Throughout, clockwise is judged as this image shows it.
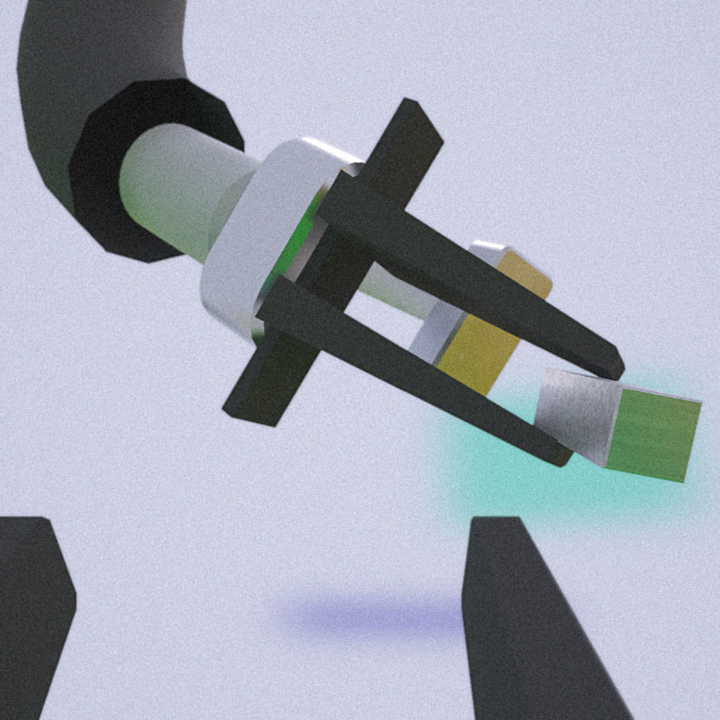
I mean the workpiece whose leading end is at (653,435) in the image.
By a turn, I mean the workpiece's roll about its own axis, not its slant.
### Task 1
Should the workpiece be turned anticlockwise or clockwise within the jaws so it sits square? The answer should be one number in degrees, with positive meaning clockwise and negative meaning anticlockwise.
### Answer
+20

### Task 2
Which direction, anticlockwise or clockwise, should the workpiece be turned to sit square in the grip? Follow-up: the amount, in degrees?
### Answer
Clockwise, 20°
